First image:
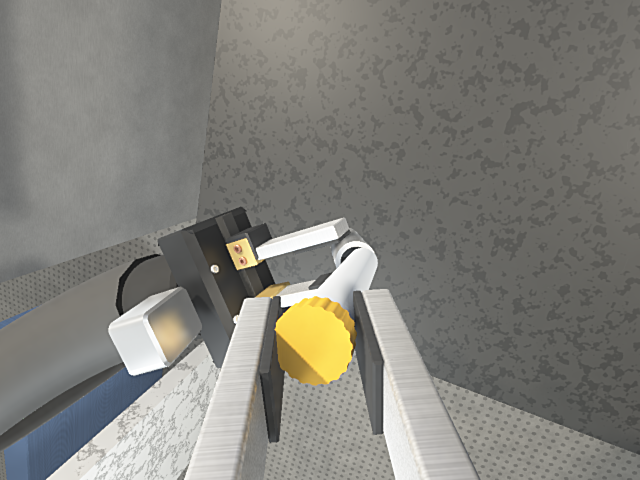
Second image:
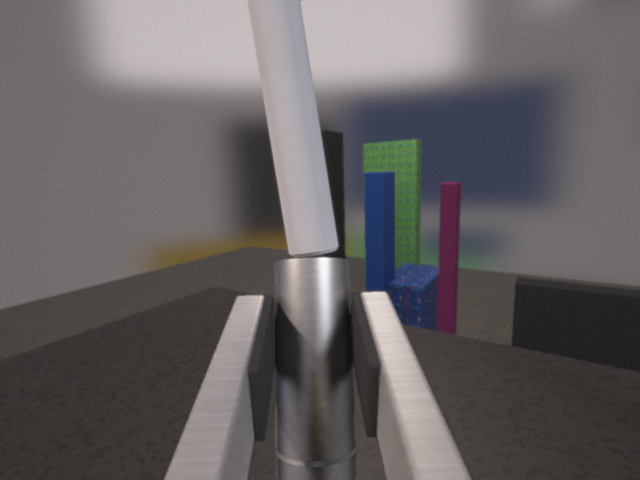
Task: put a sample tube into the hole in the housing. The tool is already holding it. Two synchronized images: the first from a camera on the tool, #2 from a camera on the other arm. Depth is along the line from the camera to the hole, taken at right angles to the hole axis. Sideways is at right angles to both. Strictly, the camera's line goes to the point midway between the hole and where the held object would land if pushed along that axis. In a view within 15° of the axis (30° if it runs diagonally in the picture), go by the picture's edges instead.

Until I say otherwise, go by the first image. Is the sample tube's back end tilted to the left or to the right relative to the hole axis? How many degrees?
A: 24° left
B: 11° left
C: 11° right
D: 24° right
B

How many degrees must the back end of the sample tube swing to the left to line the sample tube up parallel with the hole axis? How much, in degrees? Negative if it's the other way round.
-11

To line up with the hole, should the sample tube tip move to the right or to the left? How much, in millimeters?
3.0 mm left

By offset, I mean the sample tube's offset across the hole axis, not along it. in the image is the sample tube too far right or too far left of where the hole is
too far right

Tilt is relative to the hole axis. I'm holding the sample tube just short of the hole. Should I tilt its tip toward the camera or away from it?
Toward the camera.
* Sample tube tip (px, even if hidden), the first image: (363, 262)
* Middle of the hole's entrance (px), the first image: (355, 261)
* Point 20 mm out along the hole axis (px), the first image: (361, 271)
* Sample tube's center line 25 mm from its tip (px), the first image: (356, 272)
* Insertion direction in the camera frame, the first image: [-0.03, -0.17, 0.99]
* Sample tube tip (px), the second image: (314, 253)
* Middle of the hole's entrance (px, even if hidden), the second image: (311, 262)
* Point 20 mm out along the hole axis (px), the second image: (310, 192)
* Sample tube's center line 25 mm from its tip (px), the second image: (300, 166)
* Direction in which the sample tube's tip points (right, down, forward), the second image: [0.16, 0.99, 0.06]
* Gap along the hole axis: 2.9 mm
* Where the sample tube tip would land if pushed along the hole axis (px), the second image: (314, 263)
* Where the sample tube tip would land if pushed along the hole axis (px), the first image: (362, 260)
